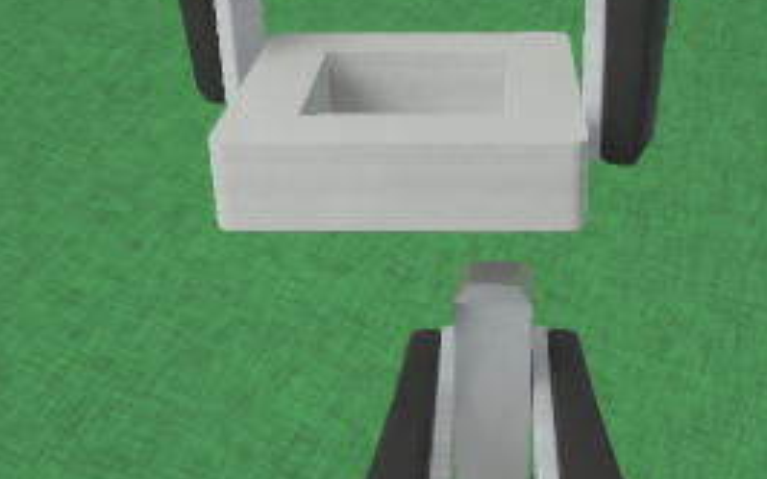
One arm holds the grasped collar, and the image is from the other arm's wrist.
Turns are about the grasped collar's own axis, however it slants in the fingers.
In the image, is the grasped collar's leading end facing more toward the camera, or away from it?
Away

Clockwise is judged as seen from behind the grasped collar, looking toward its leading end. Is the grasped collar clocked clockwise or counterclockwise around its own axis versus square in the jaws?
Counterclockwise
